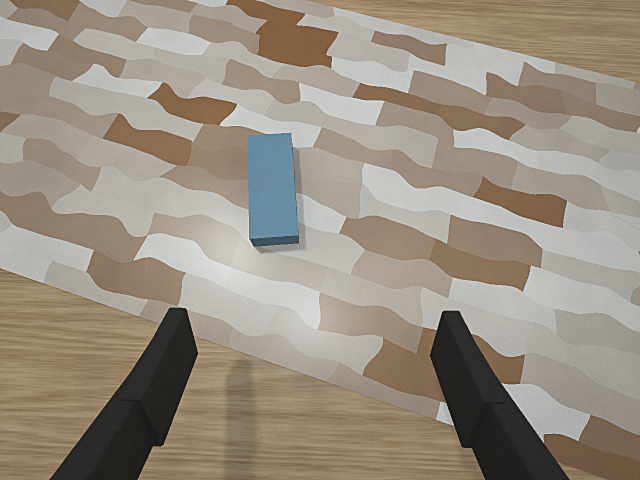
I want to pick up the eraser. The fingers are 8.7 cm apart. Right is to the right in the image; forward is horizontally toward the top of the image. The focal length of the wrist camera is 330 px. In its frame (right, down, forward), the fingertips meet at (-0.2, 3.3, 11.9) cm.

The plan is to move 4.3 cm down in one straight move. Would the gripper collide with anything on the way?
Yes.

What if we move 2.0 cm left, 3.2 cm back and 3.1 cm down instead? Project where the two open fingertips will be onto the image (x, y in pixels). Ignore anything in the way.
(162, 416) and (371, 417)

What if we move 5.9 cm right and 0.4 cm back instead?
(358, 343) and (599, 345)

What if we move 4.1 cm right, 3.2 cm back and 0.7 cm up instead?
(305, 437) and (583, 438)

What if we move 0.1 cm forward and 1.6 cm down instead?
(207, 331) and (421, 333)

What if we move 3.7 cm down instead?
(220, 335) and (407, 337)

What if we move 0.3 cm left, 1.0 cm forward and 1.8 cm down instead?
(202, 310) and (410, 312)
